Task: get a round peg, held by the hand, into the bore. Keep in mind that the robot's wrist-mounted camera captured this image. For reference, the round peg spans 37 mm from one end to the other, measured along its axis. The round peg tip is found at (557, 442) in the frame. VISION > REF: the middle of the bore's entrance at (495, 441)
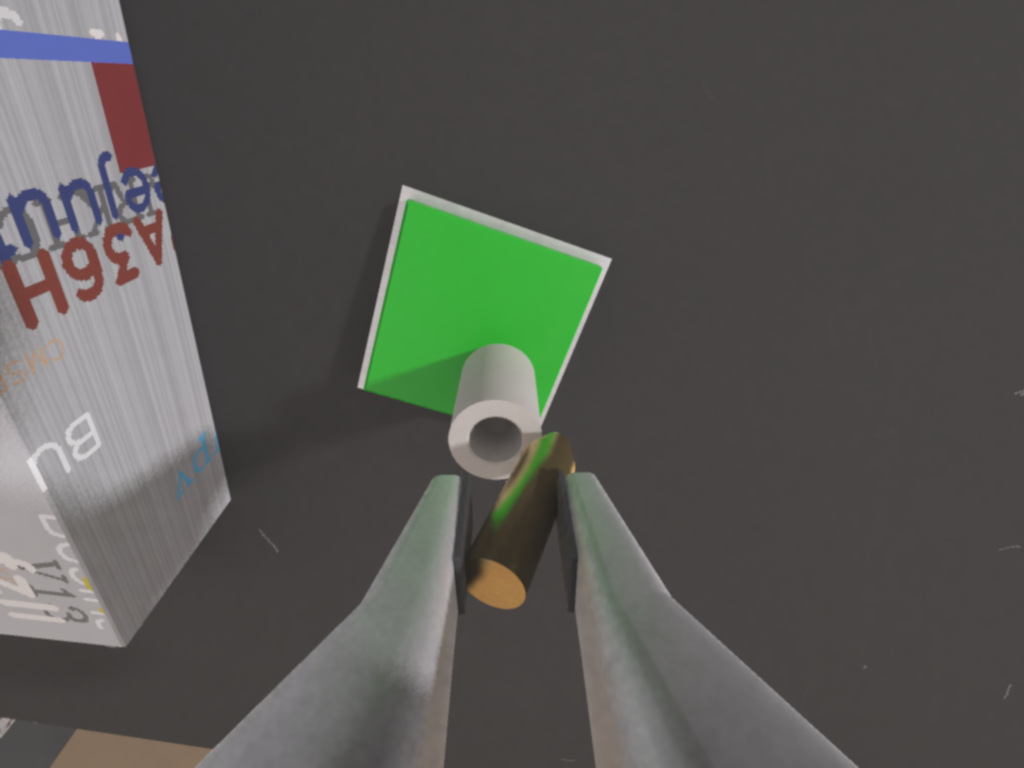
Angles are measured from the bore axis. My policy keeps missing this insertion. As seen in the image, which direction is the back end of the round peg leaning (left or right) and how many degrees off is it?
Left, 21 degrees

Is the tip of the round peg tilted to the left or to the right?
The tip is tilted to the right.

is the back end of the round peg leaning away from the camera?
yes

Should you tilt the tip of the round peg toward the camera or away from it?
away
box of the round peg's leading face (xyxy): [545, 432, 569, 452]
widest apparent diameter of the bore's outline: 54 px
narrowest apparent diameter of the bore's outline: 45 px
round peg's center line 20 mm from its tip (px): (527, 507)
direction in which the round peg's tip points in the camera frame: [0.35, -0.49, 0.80]
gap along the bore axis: 1.1 mm
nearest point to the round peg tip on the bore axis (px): (495, 444)
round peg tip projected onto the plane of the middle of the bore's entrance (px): (557, 439)
